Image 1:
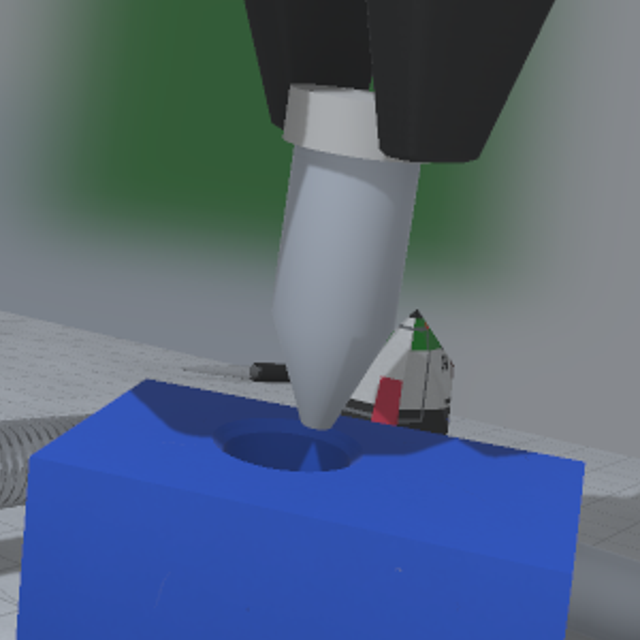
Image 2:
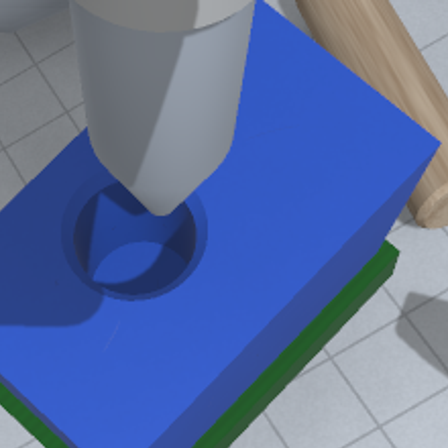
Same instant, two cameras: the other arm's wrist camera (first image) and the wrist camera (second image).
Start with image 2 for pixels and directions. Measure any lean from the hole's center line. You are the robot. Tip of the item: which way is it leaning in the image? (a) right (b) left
b
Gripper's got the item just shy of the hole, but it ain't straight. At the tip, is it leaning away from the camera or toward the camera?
Toward
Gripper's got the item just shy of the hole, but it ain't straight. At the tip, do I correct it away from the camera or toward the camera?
Away
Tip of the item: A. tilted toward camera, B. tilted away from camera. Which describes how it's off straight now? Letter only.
A
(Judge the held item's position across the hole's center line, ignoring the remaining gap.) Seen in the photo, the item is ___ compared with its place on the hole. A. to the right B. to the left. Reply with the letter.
A
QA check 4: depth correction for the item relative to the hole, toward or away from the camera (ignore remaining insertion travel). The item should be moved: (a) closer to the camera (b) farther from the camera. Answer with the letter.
a
